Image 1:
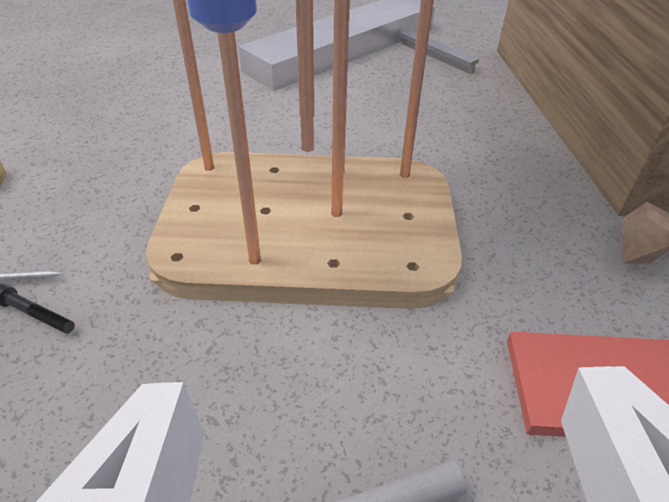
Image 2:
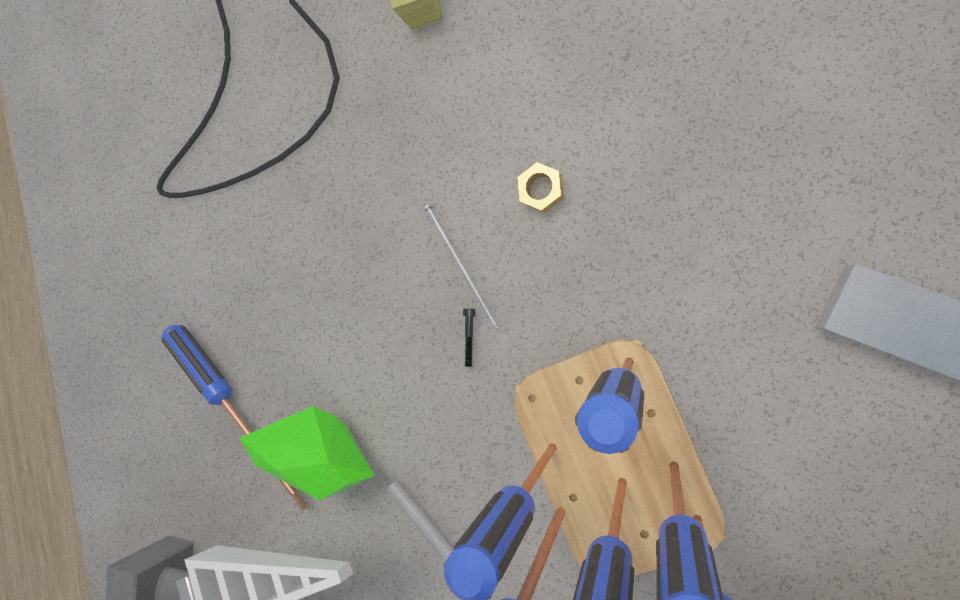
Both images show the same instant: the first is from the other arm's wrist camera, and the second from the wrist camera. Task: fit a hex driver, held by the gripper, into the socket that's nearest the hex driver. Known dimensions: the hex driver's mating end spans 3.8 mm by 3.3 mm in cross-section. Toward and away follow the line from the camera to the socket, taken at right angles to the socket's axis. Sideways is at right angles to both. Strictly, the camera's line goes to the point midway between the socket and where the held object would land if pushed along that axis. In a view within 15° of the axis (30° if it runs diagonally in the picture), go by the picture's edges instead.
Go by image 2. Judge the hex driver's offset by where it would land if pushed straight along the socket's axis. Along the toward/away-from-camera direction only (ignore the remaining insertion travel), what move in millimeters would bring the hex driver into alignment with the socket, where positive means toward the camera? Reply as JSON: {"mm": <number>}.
{"mm": -7.9}
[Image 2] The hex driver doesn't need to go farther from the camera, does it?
Yes, it does.
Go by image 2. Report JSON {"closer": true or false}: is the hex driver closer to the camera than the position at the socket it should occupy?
{"closer": true}
